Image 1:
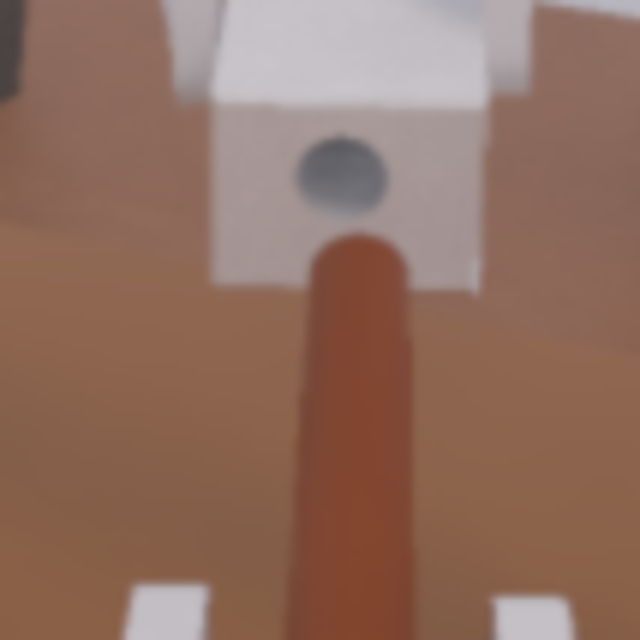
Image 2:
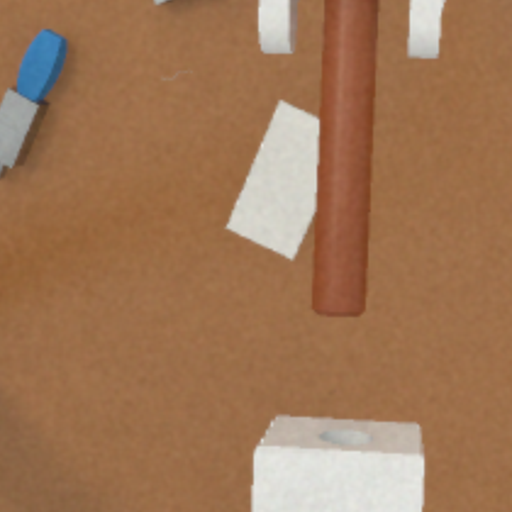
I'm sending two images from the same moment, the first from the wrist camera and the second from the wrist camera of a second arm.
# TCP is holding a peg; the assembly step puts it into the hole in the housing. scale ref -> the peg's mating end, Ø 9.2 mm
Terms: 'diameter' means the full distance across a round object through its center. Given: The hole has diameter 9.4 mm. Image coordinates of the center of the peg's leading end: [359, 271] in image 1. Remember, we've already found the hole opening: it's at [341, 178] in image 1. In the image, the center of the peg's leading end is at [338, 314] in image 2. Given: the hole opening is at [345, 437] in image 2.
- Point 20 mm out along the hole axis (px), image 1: [337, 289]
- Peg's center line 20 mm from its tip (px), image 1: [355, 408]
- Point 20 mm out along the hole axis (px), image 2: [350, 321]
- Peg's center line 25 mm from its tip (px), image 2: [344, 167]
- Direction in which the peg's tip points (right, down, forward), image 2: [-0.04, 1.00, 0.00]
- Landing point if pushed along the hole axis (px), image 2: [333, 441]
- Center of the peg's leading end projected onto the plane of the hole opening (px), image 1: [362, 154]

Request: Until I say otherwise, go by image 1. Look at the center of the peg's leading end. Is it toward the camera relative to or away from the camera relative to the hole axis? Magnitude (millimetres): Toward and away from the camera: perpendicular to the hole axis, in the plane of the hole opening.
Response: 2.8 mm toward

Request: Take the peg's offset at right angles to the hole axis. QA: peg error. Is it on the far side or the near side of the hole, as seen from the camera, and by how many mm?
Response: Near side, 2.8 mm

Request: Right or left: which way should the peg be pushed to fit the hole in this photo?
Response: It should be pushed to the left.

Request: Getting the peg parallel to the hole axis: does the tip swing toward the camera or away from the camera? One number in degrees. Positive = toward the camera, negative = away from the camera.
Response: -1

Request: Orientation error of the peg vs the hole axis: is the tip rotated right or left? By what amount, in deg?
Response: 0 deg
